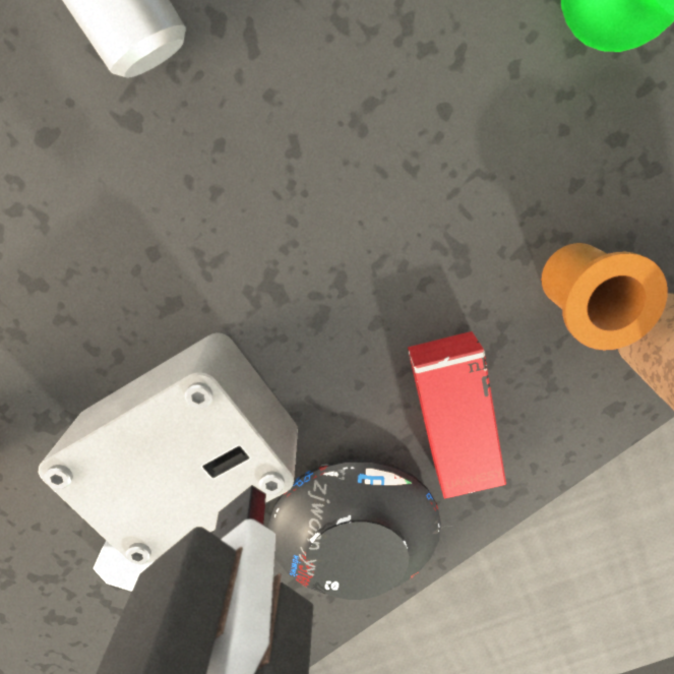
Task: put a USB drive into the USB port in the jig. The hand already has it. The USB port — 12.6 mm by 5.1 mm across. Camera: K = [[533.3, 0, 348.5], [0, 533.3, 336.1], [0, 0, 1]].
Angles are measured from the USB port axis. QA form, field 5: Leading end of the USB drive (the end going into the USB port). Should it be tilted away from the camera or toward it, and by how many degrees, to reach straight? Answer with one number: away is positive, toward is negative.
6°
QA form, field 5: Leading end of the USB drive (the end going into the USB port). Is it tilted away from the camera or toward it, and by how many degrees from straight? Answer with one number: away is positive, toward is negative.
-6°
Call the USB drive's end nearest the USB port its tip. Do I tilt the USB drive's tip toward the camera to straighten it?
No.
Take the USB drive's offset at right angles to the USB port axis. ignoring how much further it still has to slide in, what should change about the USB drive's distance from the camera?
make it farther
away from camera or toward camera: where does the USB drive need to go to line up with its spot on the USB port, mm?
away from camera, 6.0 mm
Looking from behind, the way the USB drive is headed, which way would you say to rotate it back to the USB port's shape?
Clockwise.
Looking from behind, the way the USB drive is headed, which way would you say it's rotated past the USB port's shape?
Counterclockwise.
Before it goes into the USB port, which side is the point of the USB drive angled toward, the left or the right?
It's angled toward the left.
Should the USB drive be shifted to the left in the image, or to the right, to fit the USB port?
It should be shifted to the left.
